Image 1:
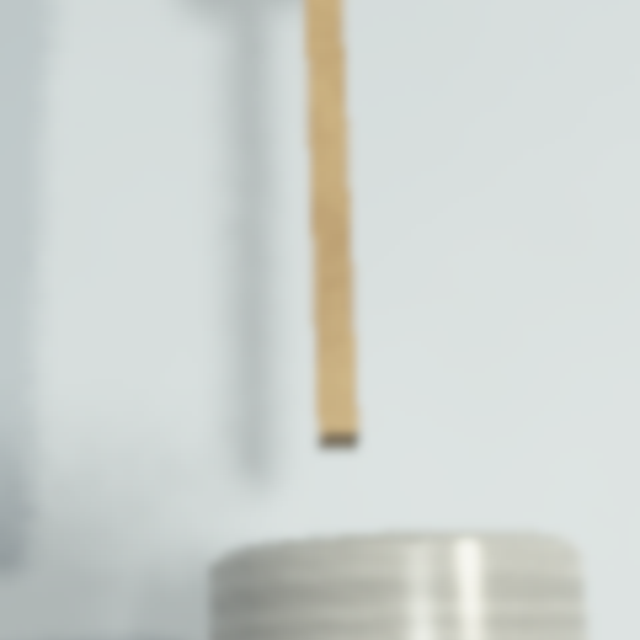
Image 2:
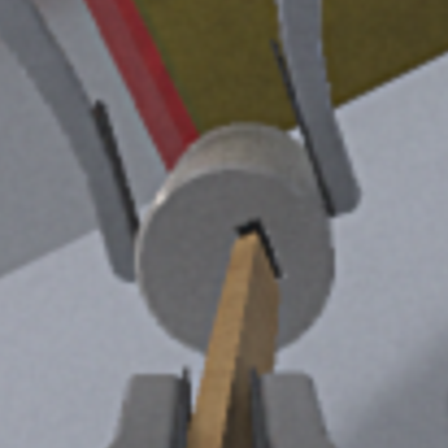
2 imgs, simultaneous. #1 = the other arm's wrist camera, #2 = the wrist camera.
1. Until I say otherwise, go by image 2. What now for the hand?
It's lined up and straight, so push it straight in.
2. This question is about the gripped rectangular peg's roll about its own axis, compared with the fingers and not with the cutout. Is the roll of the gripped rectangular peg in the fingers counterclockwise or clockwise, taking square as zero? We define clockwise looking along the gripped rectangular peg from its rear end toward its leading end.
Counterclockwise
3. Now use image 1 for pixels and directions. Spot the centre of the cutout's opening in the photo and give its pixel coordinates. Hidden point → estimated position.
[343, 551]
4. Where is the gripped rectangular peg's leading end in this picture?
[338, 442]
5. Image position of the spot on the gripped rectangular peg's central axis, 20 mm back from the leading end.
[330, 202]
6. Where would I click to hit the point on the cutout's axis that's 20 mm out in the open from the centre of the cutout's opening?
[335, 302]
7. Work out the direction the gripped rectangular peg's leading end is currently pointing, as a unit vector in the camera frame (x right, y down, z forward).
[0.04, 0.97, -0.25]
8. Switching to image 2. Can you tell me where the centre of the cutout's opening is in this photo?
[259, 252]
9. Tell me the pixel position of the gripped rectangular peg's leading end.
[257, 266]
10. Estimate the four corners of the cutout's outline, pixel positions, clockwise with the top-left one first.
[235, 227], [259, 218], [283, 277], [258, 286]
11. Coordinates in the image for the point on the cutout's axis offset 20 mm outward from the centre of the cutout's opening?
[253, 288]
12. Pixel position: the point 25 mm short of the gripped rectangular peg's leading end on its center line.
[249, 318]
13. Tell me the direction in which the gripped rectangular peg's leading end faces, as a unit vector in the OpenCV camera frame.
[0.10, -0.08, 0.99]
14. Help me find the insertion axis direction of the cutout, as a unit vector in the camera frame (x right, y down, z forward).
[0.10, -0.08, 0.99]
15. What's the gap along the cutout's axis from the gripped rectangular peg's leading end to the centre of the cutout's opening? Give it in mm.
8.6 mm
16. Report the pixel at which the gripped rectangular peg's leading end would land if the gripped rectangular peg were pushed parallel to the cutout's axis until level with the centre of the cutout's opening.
[259, 251]
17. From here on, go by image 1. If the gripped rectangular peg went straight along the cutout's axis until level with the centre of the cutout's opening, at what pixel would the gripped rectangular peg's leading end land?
[341, 551]
